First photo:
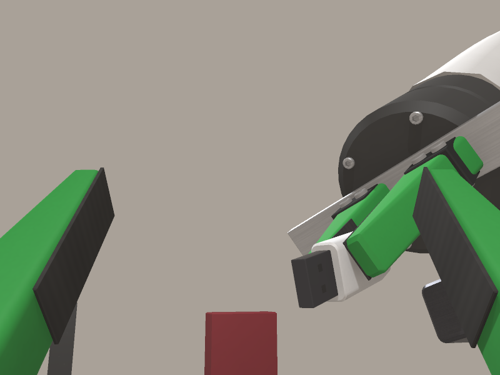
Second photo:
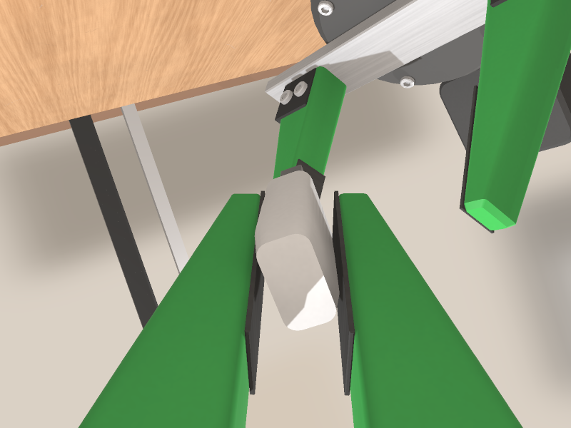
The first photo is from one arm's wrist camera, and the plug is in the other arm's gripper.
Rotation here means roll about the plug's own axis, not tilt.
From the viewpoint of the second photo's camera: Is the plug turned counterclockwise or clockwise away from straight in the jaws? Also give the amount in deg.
Counterclockwise, 20 deg
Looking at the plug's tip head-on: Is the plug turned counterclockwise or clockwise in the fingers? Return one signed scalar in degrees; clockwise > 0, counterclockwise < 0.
20
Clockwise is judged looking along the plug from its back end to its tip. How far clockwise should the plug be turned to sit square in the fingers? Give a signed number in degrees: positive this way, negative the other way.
20
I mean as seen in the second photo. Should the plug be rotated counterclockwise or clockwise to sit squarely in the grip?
Clockwise
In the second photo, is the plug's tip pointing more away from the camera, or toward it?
Away
